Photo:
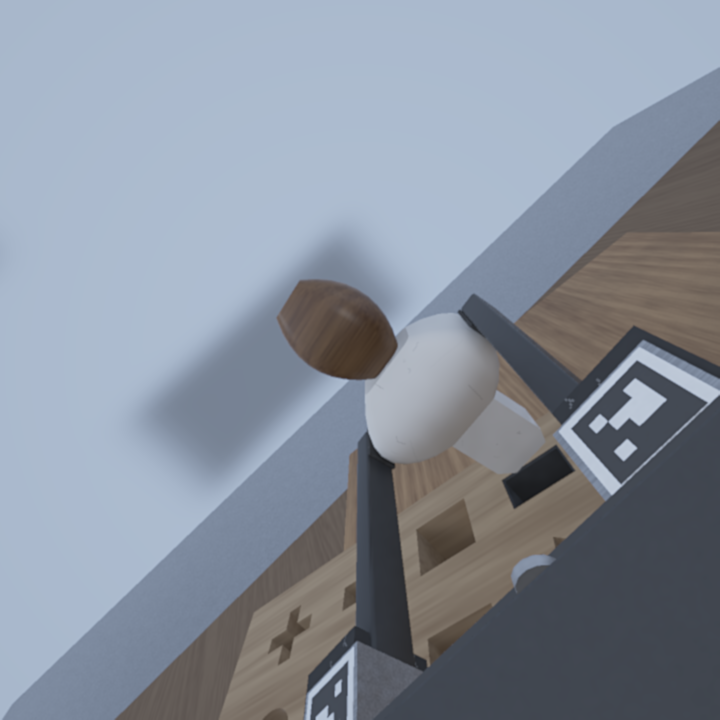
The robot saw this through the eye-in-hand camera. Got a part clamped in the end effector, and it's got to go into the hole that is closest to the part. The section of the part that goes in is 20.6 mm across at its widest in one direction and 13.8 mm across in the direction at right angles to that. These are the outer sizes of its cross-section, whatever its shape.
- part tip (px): [525, 449]
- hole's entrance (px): [535, 475]
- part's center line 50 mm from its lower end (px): [407, 374]
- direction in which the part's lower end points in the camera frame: [0.83, 0.52, 0.20]
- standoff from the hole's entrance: 9 mm
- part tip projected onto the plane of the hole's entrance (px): [540, 467]
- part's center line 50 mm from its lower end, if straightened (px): [433, 342]

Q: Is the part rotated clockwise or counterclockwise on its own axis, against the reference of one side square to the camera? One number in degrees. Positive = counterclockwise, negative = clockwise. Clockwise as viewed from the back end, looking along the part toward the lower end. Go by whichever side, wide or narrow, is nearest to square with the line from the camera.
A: -15.9

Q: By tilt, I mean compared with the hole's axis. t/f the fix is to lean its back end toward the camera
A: false

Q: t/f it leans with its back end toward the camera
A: true

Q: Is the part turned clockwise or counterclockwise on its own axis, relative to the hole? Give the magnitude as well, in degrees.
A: counterclockwise, 0.6°

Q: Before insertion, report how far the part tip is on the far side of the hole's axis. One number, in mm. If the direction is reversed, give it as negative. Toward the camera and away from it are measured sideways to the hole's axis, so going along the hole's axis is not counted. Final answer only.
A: +2

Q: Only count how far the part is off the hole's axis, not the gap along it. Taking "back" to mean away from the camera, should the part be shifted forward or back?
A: forward

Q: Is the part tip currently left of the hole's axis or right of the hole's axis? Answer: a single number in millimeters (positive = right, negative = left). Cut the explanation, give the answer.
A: +3

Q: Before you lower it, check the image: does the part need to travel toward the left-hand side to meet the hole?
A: Yes

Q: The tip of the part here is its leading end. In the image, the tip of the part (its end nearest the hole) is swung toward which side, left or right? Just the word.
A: right
